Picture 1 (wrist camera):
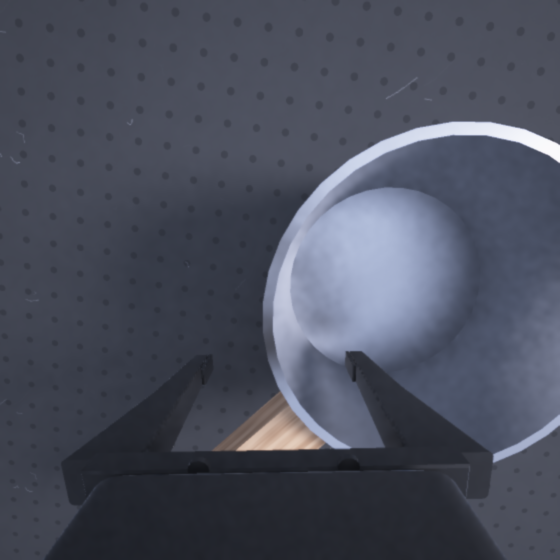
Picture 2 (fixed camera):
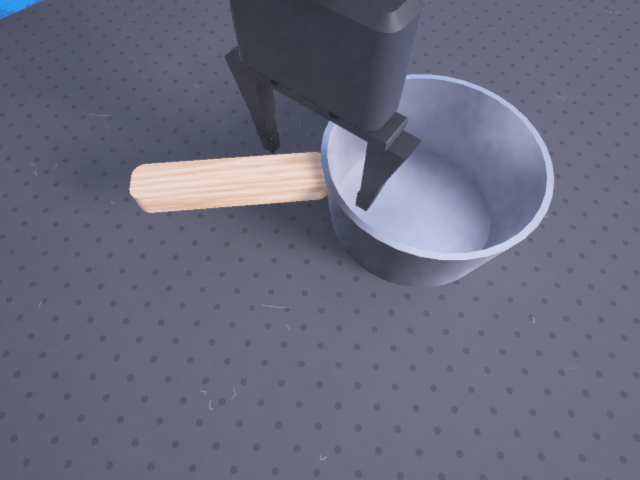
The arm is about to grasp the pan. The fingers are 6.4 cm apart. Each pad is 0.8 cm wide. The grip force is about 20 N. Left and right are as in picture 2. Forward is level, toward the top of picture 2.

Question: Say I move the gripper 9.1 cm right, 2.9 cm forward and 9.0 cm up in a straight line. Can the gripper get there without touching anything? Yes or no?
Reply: Yes
